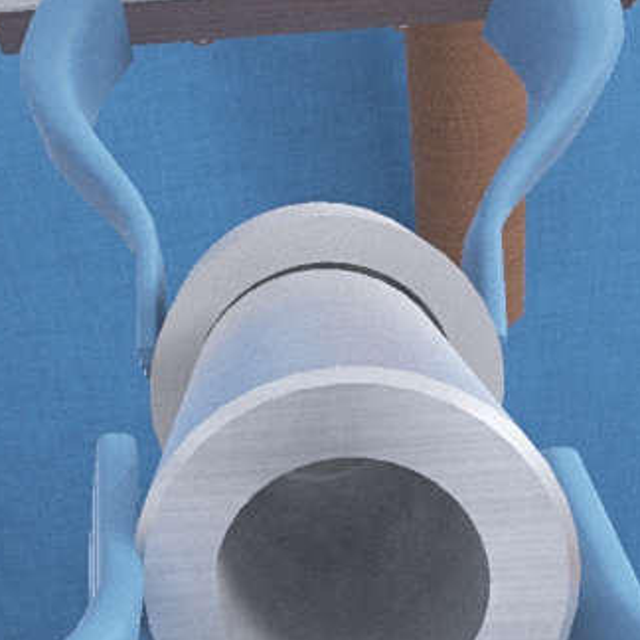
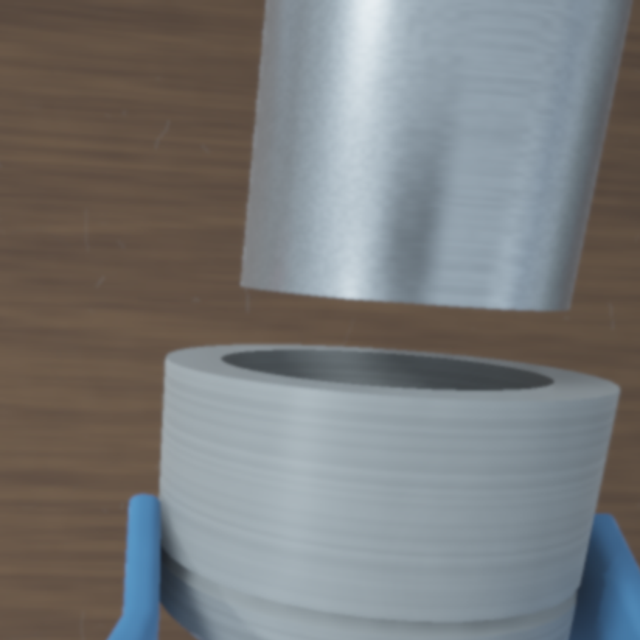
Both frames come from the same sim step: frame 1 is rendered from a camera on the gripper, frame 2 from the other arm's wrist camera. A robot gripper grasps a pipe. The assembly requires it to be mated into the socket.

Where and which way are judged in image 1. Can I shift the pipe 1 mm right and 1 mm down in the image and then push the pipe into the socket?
Yes. It's already straight, so go ahead.
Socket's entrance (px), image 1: (322, 392)
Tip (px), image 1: (320, 399)
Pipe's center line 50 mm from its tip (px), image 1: (340, 529)
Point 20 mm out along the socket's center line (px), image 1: (332, 430)
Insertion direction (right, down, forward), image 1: [0.14, -0.29, 0.95]
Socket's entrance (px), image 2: (381, 366)
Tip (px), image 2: (398, 296)
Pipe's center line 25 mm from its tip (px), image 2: (438, 22)
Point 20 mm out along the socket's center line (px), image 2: (405, 164)
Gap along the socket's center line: 7 mm
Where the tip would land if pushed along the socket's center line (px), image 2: (389, 368)
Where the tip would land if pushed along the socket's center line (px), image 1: (317, 387)
